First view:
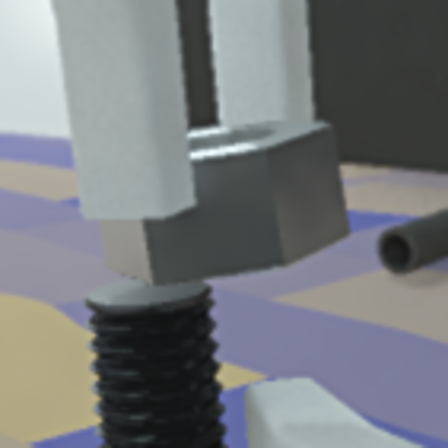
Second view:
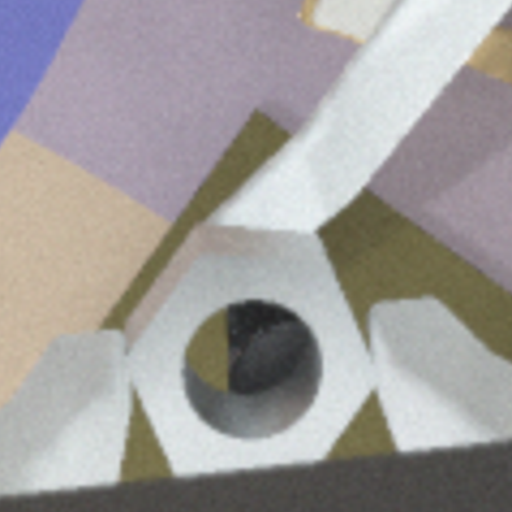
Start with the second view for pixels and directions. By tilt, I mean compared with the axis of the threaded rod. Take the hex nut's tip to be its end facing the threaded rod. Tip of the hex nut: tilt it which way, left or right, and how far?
2° to the right

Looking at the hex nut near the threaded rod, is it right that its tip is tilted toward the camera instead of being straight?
Yes

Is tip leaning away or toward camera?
toward

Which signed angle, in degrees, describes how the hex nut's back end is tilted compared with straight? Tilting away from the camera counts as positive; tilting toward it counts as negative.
+4°

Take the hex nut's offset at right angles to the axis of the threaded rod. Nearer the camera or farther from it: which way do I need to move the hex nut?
Farther from it.

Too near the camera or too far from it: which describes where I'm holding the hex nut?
Too near the camera.

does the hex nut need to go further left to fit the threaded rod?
no

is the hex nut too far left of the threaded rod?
yes
